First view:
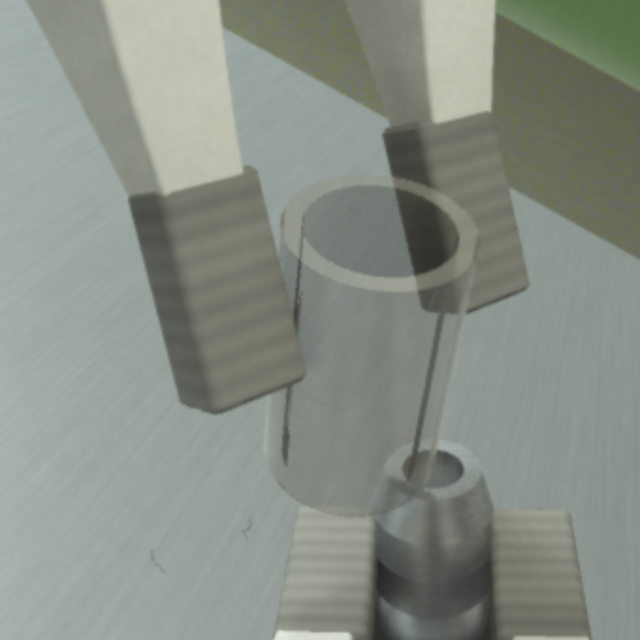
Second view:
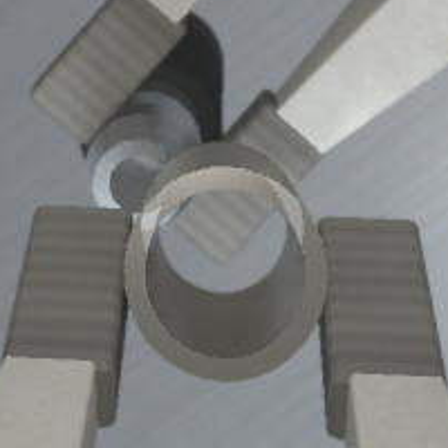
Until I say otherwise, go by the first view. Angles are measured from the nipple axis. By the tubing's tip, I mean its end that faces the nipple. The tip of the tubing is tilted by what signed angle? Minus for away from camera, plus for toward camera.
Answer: -11°
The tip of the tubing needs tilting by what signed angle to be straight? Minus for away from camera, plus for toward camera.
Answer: +11°
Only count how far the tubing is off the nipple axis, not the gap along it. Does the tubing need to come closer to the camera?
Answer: No.
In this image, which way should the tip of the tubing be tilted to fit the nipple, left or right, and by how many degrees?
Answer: Right, 8 degrees
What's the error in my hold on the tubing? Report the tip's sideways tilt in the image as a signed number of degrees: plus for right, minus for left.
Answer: -8°
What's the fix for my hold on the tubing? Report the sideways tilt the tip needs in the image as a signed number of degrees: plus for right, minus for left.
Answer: 8°
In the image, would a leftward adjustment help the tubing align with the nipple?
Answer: No
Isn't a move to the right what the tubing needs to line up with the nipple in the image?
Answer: Yes
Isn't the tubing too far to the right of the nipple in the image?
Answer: No
